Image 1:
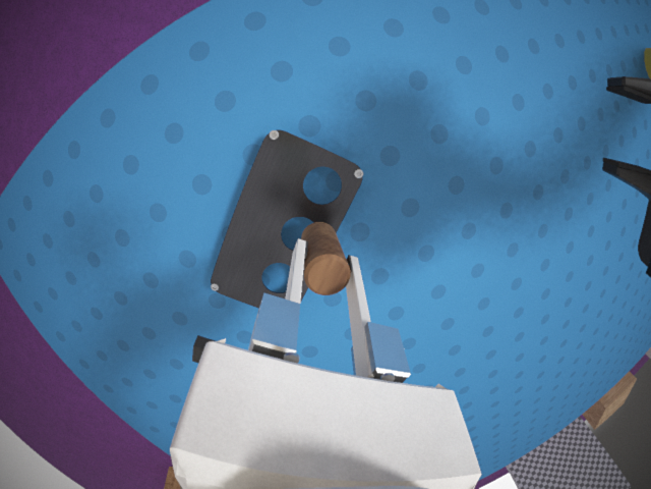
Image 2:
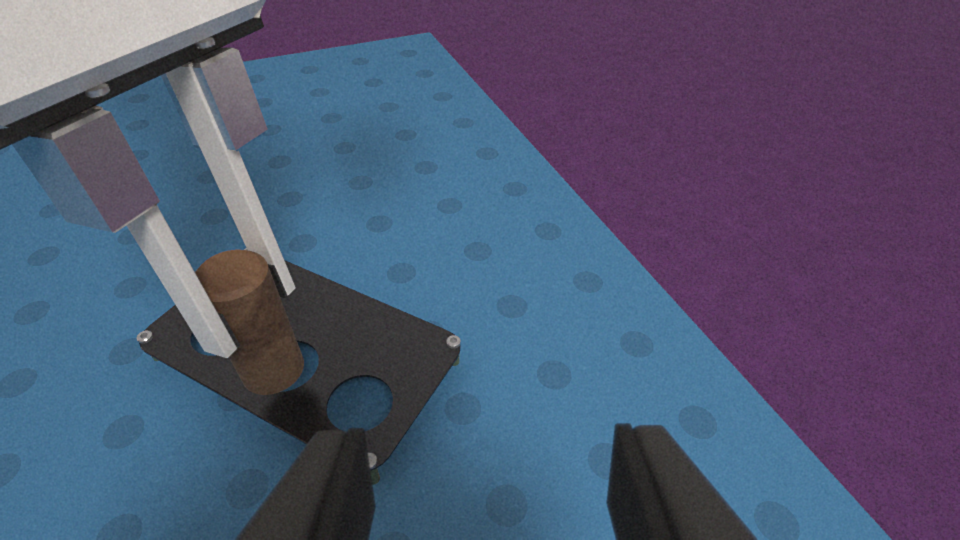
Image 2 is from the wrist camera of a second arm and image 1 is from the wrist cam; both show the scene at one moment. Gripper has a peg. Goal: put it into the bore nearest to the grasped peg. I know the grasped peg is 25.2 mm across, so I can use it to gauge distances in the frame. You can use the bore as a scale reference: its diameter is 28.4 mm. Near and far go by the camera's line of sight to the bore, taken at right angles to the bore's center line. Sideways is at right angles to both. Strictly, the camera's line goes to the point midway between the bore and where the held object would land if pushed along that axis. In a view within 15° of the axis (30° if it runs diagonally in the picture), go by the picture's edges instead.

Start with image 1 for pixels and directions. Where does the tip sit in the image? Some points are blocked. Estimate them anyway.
(318, 237)
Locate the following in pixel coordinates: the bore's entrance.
(299, 234)
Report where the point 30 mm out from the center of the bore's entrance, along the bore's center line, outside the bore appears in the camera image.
(300, 249)
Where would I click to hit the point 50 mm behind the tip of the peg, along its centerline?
(326, 269)
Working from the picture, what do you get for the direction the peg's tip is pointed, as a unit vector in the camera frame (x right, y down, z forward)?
[-0.10, -0.37, 0.92]
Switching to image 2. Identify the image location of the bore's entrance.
(287, 365)
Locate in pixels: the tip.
(274, 371)
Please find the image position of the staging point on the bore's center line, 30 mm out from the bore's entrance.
(269, 323)
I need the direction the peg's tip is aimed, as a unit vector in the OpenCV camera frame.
[0.00, 0.71, 0.70]
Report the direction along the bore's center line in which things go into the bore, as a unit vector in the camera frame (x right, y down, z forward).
[0.00, 0.71, 0.70]
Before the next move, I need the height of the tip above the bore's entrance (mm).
14.7 mm
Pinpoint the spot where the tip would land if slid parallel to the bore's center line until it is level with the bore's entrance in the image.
(283, 390)
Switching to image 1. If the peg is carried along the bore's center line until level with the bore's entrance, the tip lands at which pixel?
(317, 231)
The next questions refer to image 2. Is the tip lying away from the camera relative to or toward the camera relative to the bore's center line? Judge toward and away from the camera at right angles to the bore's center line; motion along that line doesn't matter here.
toward
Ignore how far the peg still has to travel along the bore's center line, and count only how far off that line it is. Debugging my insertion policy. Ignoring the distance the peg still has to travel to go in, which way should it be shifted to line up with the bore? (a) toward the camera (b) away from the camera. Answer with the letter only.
b
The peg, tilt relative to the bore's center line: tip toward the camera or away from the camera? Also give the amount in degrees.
0 degrees
